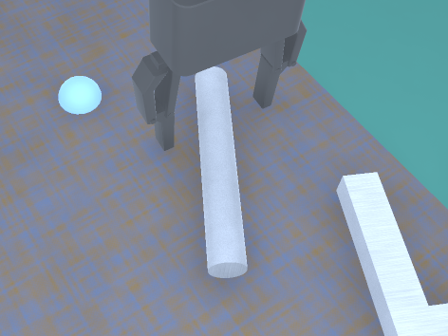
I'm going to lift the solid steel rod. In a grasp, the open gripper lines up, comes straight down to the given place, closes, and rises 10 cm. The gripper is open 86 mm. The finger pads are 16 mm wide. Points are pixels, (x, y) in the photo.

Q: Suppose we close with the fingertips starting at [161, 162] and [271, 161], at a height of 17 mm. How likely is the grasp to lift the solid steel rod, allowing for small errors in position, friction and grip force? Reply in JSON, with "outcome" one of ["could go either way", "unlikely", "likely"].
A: {"outcome": "could go either way"}
